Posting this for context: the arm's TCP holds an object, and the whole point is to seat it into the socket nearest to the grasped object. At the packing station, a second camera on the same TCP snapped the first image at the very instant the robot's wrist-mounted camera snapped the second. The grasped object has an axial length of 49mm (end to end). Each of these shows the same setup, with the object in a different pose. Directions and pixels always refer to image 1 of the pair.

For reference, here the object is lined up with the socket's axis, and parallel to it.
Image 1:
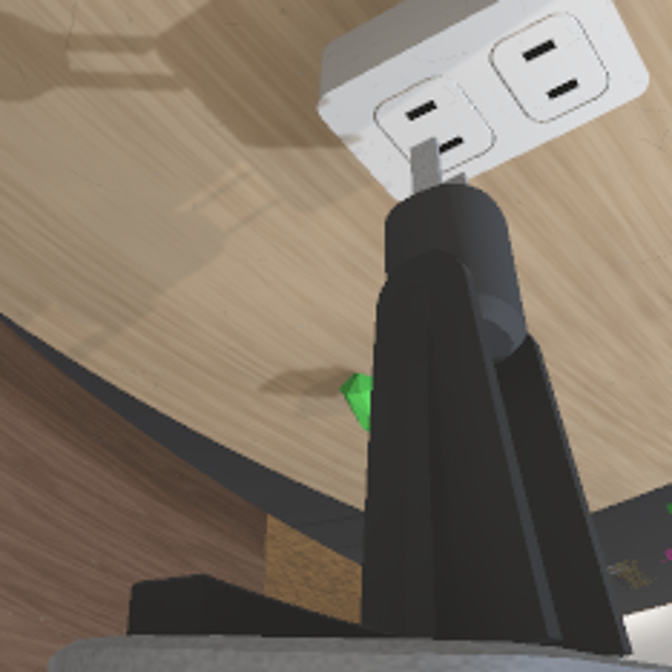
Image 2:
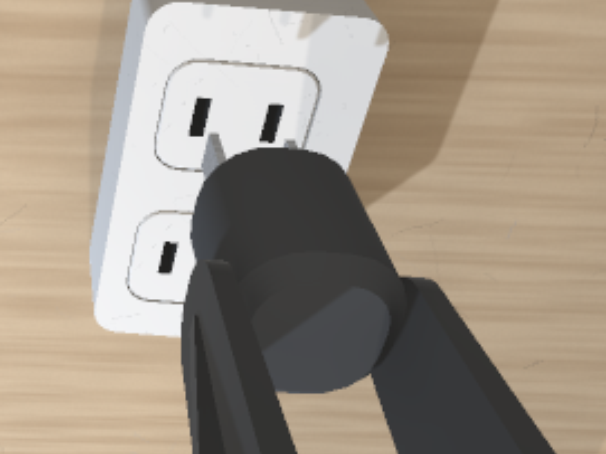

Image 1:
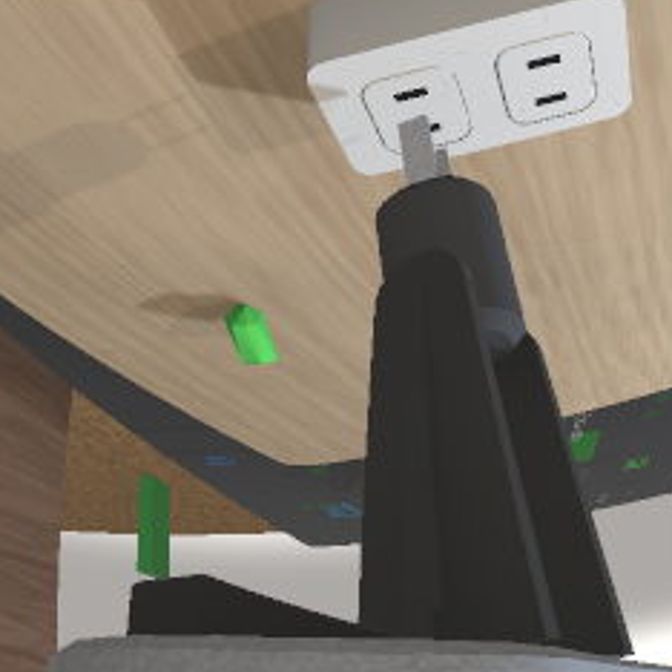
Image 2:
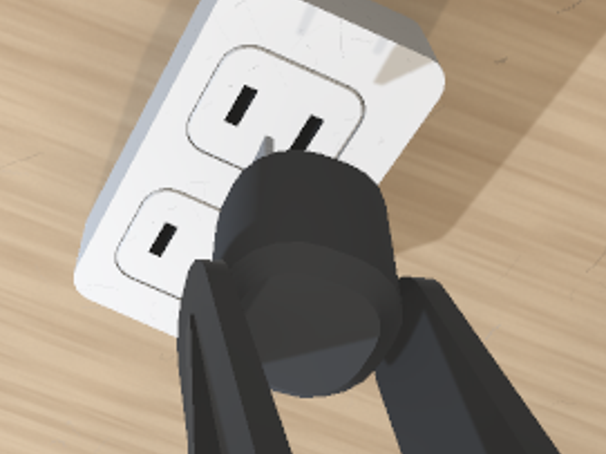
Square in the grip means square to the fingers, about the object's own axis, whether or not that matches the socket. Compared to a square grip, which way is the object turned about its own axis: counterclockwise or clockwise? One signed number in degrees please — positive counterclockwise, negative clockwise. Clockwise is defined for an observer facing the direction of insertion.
-10
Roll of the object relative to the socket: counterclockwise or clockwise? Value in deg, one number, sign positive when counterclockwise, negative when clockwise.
6
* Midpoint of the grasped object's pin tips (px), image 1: (423, 136)
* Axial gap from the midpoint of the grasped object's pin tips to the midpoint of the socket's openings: 0.0112 m

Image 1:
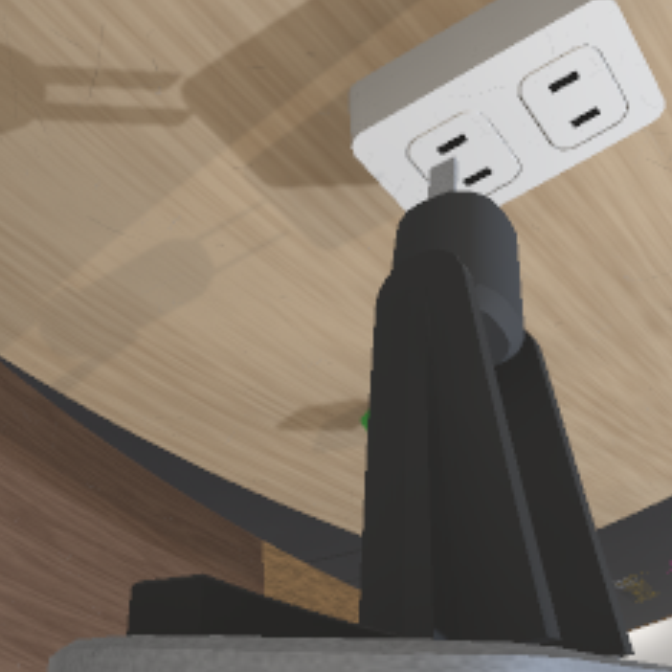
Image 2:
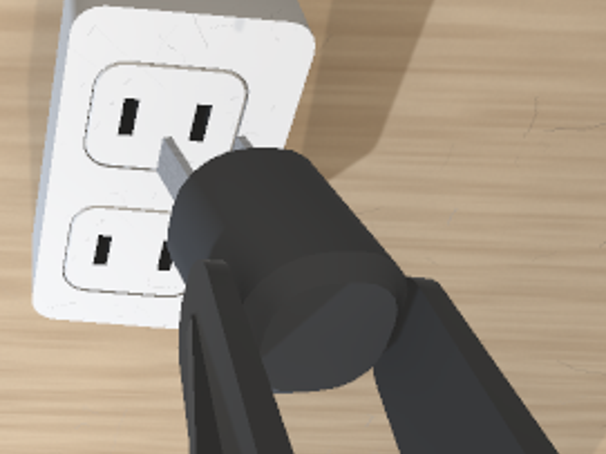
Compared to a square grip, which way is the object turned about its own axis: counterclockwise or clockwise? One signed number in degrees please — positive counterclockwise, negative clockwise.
1
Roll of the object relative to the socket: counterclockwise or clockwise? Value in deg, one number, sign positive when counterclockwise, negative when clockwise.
0
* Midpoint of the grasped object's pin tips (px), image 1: (458, 184)
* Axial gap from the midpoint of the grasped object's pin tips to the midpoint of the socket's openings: 0.0116 m

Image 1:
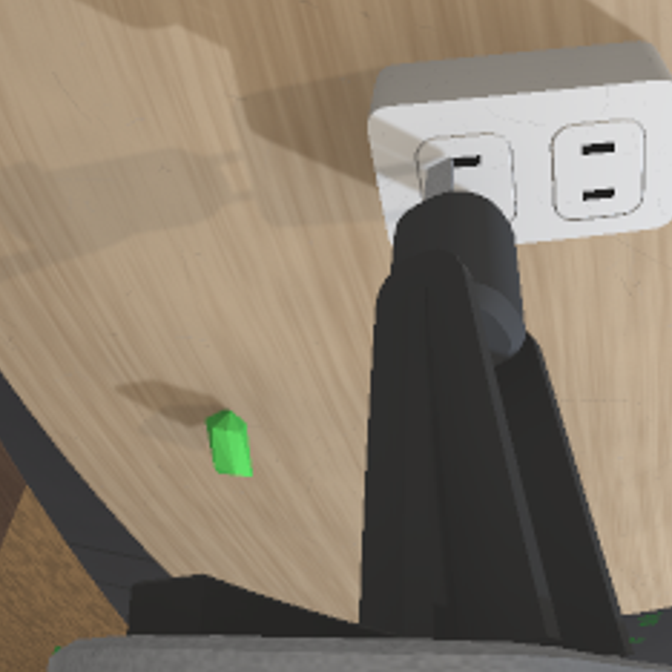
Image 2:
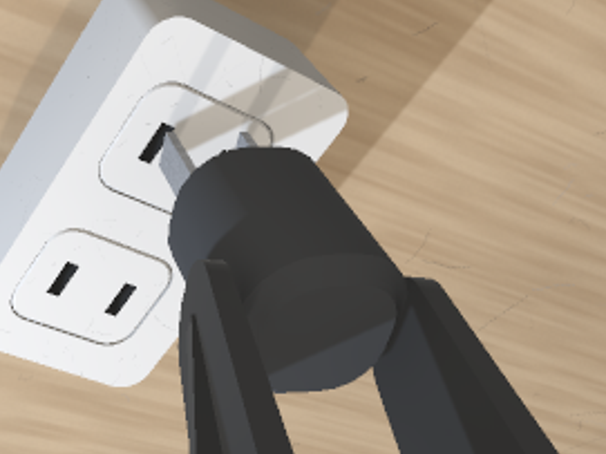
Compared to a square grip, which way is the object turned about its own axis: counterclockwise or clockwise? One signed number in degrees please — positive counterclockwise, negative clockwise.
0
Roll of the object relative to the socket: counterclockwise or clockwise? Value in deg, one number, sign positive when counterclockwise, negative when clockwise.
24
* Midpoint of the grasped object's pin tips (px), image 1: (454, 184)
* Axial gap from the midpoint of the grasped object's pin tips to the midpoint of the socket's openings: 0.0008 m

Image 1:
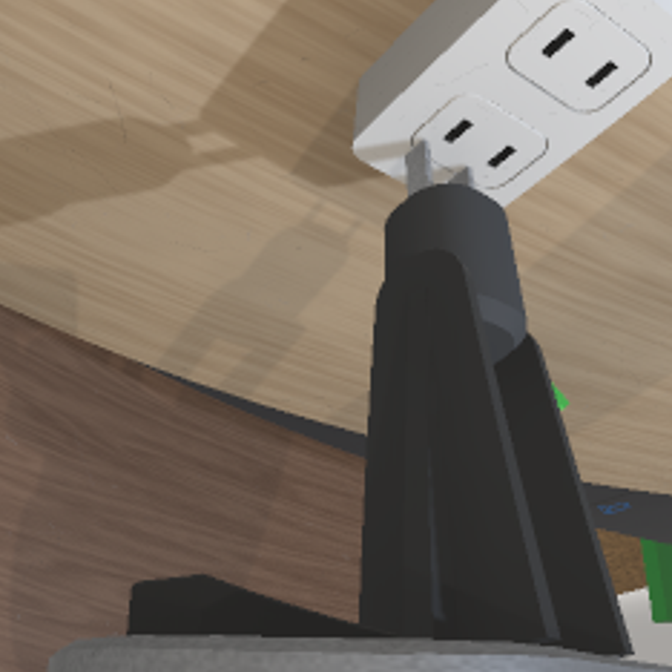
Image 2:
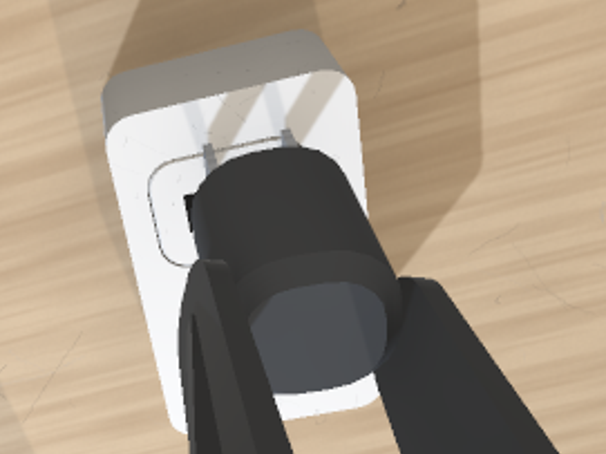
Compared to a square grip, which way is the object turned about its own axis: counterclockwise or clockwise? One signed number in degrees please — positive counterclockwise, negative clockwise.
18
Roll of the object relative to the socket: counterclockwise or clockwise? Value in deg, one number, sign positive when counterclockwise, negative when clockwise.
-3
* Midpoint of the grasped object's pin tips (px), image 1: (438, 161)
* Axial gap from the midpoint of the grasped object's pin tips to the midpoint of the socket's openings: 0.0004 m
